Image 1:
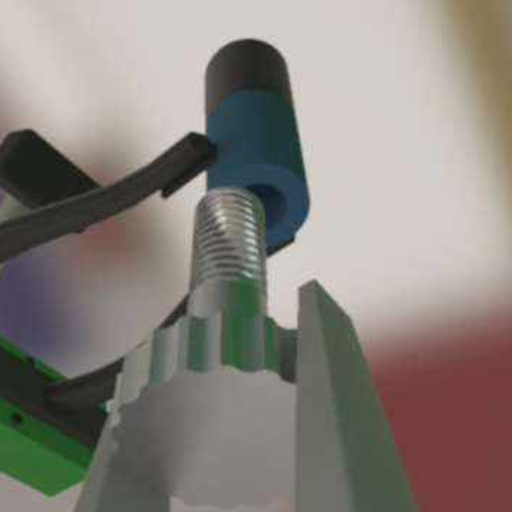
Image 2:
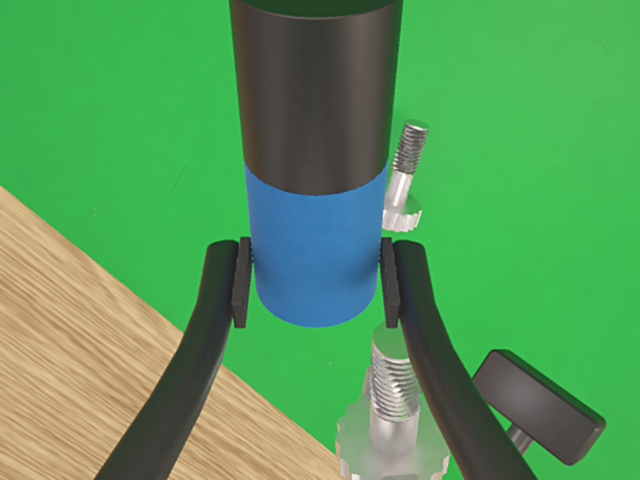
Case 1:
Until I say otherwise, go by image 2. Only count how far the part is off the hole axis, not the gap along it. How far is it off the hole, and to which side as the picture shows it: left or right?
22.3 mm to the right

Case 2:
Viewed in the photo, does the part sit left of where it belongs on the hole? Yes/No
No

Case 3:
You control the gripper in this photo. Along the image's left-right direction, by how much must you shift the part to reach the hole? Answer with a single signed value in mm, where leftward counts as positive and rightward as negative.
+22.3 mm

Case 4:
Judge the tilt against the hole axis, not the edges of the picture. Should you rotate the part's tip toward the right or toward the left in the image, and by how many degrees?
Toward the right, 3°

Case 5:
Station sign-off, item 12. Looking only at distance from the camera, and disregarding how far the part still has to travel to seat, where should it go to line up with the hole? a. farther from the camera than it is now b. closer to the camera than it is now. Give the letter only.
b

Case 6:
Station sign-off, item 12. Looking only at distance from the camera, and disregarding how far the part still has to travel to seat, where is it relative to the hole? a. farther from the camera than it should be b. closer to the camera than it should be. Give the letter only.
a

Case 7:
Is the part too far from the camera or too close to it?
Too far from the camera, by 10.5 mm.
